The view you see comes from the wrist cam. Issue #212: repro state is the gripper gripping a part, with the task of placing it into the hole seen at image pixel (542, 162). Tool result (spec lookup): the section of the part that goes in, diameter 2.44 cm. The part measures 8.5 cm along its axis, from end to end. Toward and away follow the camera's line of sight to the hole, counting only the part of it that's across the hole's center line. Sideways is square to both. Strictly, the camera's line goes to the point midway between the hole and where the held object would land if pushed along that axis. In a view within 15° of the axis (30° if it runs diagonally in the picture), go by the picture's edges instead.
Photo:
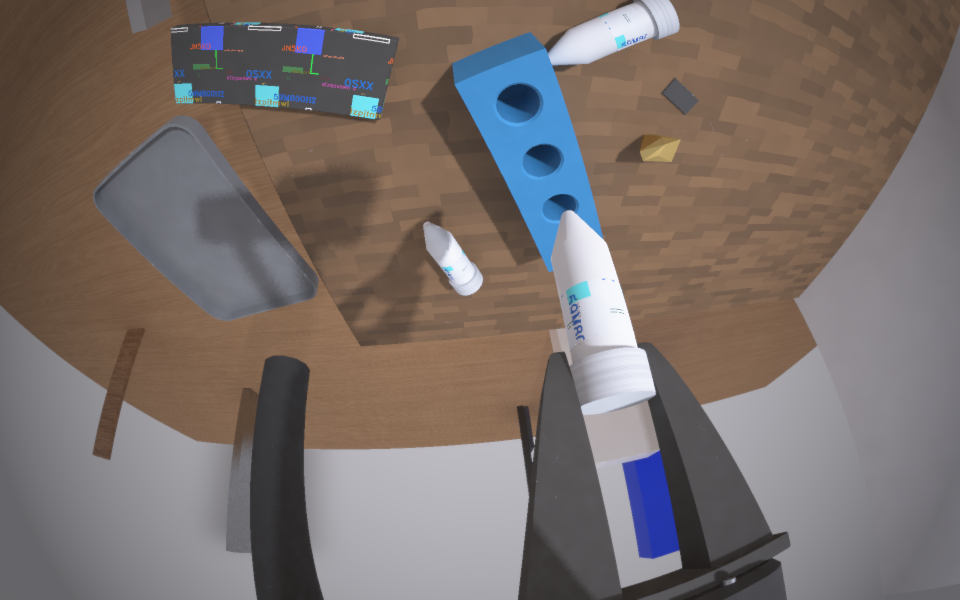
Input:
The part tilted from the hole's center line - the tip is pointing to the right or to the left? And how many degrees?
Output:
3 degrees right
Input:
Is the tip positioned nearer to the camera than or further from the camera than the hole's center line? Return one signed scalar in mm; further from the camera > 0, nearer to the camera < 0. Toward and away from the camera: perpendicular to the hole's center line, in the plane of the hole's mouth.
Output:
-22
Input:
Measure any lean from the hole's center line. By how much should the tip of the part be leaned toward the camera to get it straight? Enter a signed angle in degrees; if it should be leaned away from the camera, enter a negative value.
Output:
-5°
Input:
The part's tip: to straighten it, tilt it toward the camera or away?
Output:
Away, by 5°.
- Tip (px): (568,215)
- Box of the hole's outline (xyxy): [522, 145, 561, 178]
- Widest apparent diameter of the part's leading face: 13 px
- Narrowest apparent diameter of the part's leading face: 9 px
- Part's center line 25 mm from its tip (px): (581,260)
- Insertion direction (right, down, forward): [-0.09, -0.81, 0.58]
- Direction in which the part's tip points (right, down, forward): [-0.08, -0.87, 0.49]
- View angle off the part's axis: 50 degrees
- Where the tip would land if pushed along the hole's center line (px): (534,133)
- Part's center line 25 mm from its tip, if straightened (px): (583,256)
